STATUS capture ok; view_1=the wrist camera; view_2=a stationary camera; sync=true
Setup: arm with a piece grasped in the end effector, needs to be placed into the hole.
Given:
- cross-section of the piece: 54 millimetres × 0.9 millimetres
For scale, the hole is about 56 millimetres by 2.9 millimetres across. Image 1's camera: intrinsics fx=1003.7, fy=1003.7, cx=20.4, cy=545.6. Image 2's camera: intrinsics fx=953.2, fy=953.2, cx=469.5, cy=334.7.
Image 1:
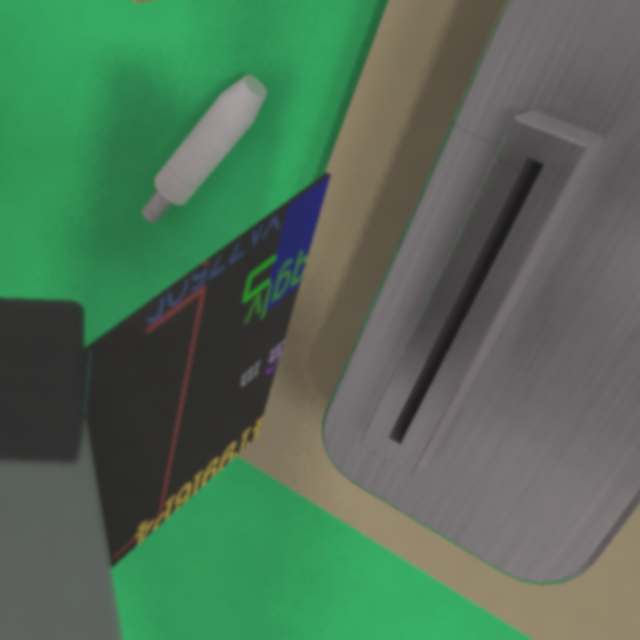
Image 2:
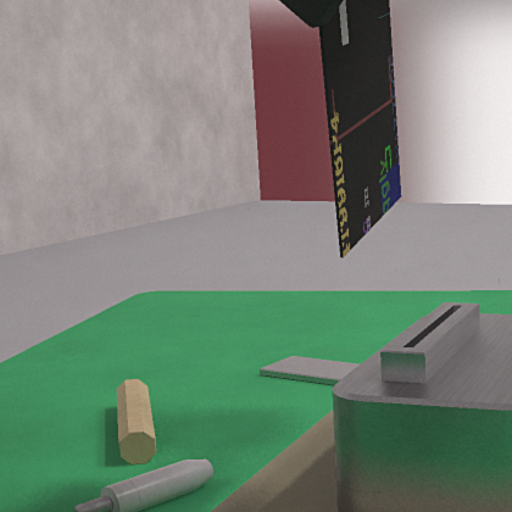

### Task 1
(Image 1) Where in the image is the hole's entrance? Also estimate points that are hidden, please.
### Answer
(457, 315)

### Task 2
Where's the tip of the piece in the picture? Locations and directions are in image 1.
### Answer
(288, 319)

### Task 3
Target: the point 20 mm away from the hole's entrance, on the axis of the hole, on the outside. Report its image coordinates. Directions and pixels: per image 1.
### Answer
(409, 346)

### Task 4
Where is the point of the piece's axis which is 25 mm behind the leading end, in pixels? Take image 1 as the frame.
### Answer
(201, 391)

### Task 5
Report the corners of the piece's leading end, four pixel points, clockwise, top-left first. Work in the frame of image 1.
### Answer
(324, 180), (329, 182), (259, 430), (255, 428)

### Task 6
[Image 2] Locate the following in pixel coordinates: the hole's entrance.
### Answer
(435, 324)

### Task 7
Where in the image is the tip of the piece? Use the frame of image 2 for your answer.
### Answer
(373, 225)

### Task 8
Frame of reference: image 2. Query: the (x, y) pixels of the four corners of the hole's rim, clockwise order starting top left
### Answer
(402, 347), (453, 305), (462, 305), (412, 347)

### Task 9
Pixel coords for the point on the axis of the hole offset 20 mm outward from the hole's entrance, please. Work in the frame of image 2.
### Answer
(433, 257)

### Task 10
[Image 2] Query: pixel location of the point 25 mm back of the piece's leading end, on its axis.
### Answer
(367, 140)

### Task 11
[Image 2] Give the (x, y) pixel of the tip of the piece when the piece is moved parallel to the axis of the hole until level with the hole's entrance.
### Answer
(376, 322)

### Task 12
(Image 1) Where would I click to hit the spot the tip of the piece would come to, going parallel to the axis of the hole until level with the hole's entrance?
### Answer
(368, 278)

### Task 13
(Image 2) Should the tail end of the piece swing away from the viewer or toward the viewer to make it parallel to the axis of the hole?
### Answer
Away

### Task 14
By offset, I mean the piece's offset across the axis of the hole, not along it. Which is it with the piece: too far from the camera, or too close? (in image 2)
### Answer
Too far from the camera, 4.1 mm.
